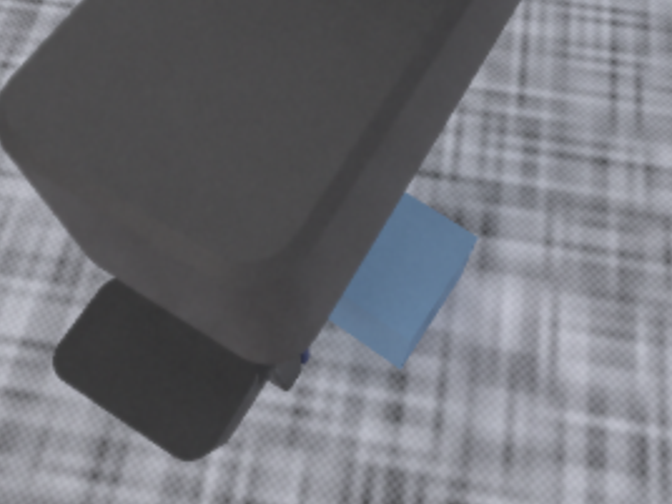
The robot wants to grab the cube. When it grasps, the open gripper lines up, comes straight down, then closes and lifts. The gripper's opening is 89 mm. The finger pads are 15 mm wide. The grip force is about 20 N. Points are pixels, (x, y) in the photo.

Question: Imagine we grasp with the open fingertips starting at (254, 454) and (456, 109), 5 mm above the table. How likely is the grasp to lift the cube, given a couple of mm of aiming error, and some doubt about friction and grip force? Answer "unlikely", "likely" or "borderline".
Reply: likely
